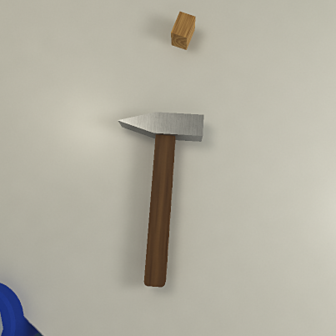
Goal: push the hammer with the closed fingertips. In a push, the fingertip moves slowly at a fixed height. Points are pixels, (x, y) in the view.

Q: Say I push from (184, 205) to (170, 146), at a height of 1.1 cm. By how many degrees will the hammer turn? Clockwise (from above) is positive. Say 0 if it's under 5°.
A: 10
